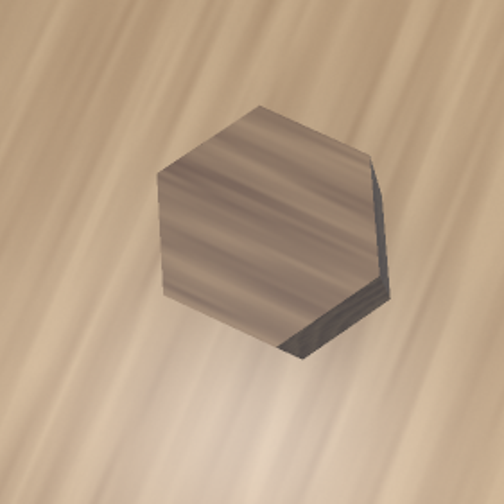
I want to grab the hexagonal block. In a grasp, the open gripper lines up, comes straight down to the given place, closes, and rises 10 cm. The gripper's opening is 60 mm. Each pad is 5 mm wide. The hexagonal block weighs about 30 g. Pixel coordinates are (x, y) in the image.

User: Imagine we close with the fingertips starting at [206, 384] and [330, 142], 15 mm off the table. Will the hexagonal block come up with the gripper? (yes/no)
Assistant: yes
